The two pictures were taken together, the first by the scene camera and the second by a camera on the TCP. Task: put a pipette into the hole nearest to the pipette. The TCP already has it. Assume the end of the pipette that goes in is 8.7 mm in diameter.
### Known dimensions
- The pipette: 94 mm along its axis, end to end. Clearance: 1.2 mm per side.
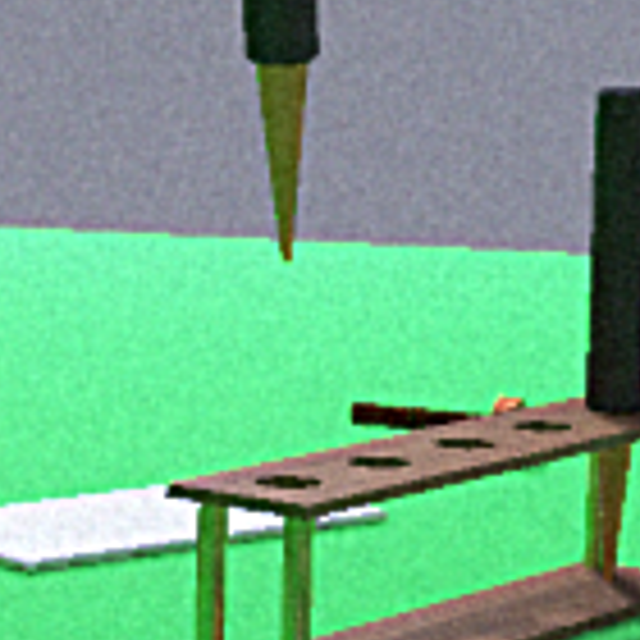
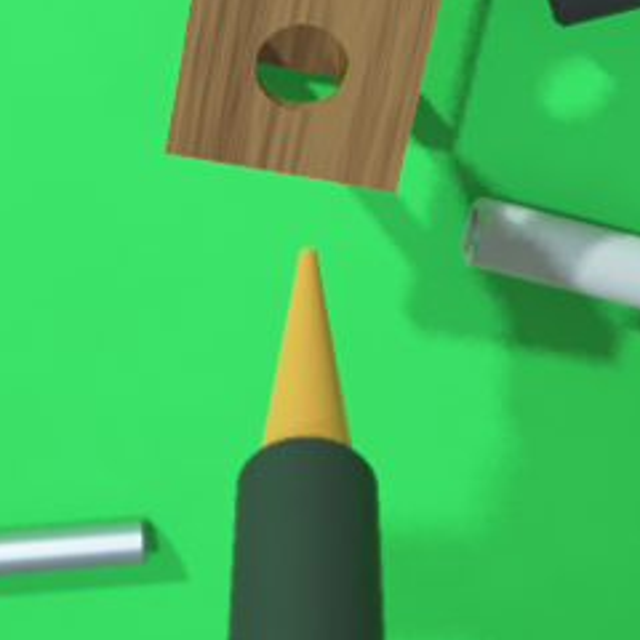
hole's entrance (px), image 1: [288, 482]
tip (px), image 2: [308, 255]
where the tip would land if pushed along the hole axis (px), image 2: [308, 105]
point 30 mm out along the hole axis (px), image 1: [294, 301]
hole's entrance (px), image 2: [302, 68]
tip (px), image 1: [286, 262]
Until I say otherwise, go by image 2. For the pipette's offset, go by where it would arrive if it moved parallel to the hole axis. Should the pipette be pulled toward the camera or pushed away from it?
pulled
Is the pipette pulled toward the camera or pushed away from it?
pushed
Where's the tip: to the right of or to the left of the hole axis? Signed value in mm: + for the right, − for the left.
0.8
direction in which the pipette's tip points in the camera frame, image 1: [0.00, 0.98, 0.19]
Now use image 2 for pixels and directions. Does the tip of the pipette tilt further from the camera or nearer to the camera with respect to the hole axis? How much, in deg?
6° nearer
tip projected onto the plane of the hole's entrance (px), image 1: [279, 487]
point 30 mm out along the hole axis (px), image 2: [301, 181]
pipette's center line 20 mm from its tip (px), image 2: [307, 383]
